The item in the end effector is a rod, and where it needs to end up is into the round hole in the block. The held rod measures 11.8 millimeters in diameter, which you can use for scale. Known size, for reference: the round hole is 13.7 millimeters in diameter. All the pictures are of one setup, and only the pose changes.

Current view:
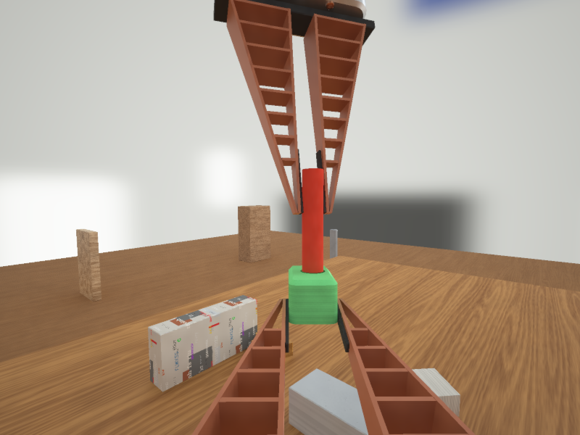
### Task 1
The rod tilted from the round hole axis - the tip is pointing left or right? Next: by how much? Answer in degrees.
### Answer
0°
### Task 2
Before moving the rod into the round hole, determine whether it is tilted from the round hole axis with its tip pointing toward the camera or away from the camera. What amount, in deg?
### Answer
0°
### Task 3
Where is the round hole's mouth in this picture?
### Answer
(312, 271)
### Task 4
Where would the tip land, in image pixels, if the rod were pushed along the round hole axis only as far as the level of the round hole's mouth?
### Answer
(312, 271)

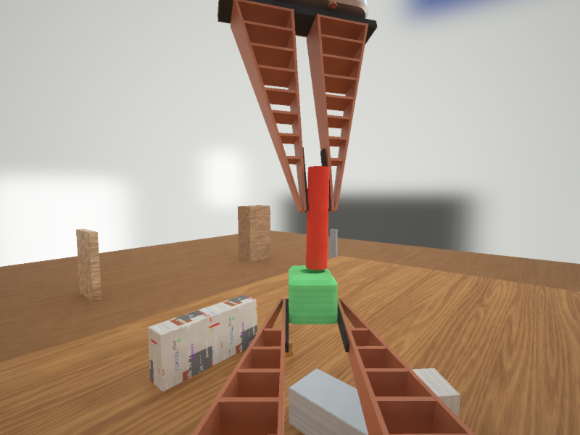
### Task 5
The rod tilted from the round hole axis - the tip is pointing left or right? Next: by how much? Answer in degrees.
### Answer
left, 1°
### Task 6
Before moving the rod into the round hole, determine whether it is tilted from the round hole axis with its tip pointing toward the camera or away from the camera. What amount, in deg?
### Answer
away, 1°
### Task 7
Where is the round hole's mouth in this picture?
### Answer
(312, 271)
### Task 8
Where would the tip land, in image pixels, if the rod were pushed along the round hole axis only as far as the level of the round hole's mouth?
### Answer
(316, 270)

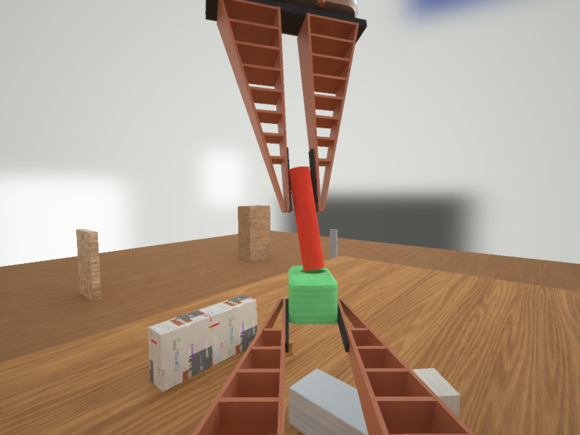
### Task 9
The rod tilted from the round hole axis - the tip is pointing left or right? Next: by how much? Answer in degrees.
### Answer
right, 9°
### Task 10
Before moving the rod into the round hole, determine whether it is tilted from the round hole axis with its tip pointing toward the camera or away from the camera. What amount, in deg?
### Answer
toward, 4°
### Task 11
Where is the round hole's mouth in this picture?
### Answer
(312, 271)
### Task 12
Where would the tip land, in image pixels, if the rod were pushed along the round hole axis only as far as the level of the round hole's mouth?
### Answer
(313, 271)

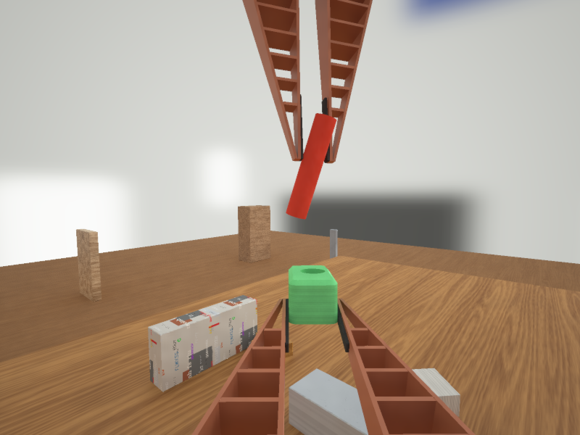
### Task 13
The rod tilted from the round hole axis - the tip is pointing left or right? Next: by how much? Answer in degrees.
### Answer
left, 17°
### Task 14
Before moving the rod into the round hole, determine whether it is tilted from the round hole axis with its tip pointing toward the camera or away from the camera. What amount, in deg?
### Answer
away, 8°
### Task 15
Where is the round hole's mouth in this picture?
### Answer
(312, 271)
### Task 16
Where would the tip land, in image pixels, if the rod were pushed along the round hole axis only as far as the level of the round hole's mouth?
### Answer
(295, 269)

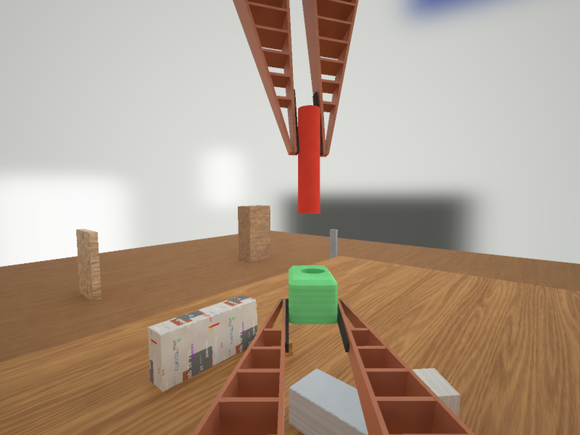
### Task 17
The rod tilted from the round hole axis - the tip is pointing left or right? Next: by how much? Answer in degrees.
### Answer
0°
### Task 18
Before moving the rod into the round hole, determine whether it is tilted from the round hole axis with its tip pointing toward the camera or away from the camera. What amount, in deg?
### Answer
0°
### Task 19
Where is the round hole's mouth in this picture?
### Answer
(312, 271)
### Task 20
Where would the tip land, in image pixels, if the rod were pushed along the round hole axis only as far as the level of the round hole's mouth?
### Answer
(308, 272)

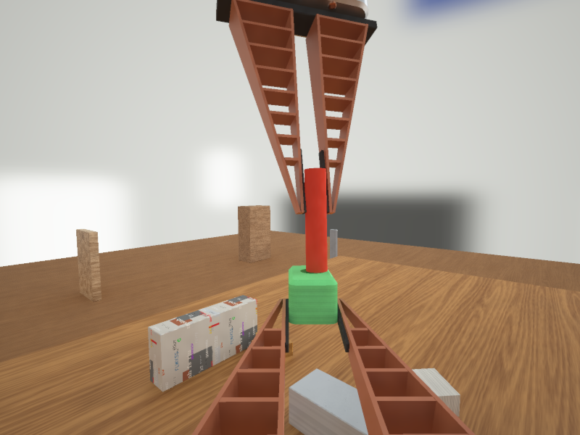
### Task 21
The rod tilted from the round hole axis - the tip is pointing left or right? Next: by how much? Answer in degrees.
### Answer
right, 1°
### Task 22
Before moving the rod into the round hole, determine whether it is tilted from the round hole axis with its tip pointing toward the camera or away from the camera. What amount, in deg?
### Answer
away, 1°
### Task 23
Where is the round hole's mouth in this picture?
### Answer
(312, 271)
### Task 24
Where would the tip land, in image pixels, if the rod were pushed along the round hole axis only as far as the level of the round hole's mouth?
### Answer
(316, 271)
